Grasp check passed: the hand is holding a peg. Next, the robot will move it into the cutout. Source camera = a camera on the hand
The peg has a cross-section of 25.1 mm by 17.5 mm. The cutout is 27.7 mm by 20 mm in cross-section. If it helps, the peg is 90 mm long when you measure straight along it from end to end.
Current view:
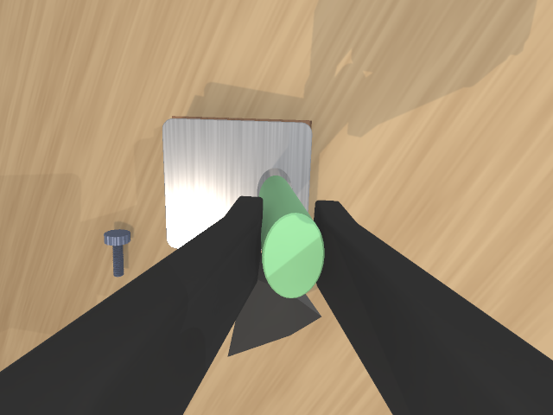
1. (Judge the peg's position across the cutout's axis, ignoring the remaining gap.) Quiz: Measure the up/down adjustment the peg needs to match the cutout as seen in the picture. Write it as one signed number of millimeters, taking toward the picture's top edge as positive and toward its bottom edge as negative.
+1.1 mm
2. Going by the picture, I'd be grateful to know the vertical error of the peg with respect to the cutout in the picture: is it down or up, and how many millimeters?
Down, 1.1 mm
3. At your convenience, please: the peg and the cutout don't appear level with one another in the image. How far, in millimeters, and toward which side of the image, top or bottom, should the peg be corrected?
Toward the top, 1.1 mm
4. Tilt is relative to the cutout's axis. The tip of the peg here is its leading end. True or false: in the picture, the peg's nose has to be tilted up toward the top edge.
True
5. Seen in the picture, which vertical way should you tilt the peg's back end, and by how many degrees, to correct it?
Down, 2°
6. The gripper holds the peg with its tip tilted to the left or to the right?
The tip is tilted to the left.
